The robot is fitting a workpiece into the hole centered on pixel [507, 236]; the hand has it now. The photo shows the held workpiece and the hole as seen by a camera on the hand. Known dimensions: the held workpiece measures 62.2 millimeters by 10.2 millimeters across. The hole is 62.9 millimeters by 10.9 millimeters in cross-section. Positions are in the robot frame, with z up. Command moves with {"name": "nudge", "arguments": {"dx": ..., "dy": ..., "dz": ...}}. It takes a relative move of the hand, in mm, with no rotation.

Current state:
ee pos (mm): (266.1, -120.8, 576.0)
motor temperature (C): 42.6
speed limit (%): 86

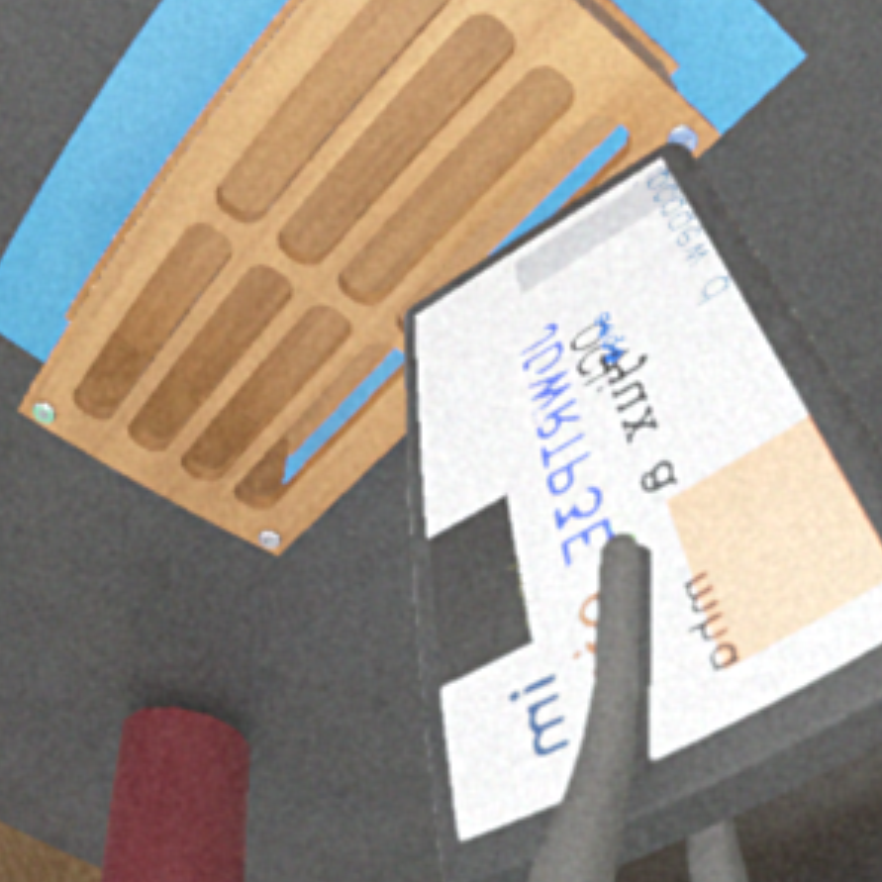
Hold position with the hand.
{"name": "nudge", "arguments": {"dx": 0.0, "dy": 0.0, "dz": 0.0}}

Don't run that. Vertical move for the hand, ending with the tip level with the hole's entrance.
{"name": "nudge", "arguments": {"dx": 0.0, "dy": 0.0, "dz": -12.0}}
